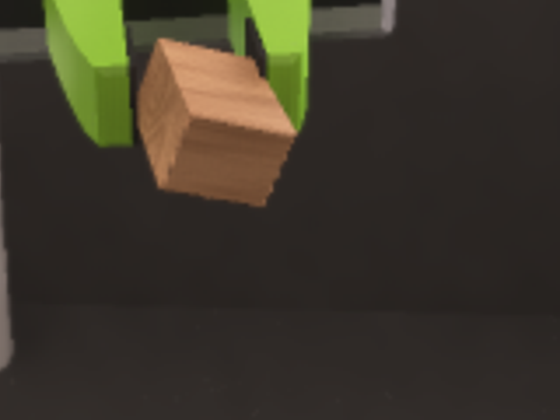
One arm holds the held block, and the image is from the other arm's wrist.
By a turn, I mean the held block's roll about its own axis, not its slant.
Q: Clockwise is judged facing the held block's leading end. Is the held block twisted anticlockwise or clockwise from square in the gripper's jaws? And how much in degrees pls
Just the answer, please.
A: 21° clockwise
